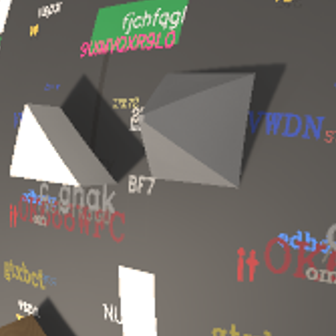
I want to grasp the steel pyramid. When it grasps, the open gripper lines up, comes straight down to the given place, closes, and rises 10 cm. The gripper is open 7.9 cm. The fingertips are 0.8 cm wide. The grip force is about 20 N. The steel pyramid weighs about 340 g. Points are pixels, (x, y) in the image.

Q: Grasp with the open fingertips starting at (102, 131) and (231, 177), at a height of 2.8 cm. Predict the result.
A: It slips out as the fingers close.
